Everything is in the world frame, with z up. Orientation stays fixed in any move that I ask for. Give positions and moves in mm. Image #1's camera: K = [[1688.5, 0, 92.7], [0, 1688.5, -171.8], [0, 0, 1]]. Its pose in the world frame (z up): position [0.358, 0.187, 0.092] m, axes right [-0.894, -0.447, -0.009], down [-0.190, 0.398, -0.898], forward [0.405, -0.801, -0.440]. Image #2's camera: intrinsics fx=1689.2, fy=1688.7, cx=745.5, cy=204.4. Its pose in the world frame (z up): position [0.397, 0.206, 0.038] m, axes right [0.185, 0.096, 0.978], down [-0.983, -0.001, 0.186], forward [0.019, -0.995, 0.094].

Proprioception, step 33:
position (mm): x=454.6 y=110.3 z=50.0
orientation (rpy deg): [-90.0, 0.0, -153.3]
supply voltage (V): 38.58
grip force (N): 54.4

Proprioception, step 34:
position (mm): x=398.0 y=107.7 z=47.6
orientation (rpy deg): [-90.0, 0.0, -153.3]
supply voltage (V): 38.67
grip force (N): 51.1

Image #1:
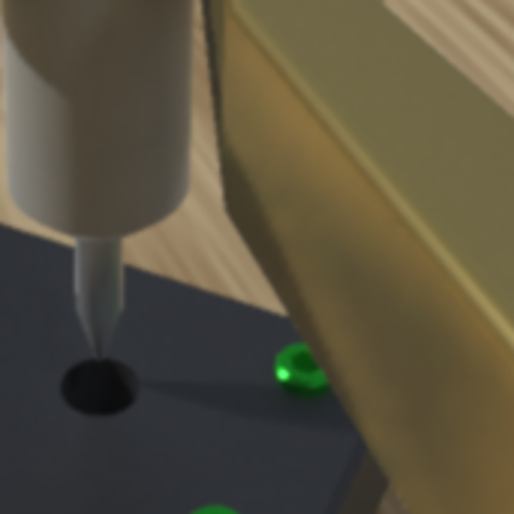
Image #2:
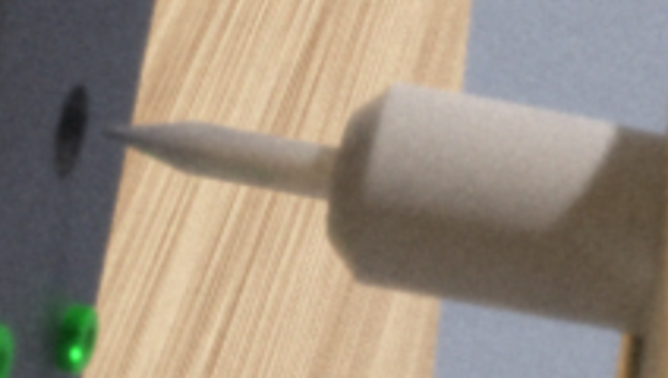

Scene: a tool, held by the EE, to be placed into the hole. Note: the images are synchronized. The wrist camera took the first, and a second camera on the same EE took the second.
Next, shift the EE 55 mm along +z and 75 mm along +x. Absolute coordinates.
x=473.0 y=107.7 z=102.6

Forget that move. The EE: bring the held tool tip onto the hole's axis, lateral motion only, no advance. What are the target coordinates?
x=397.6 y=108.5 z=47.6

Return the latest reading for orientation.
[-90.0, 0.0, -153.3]
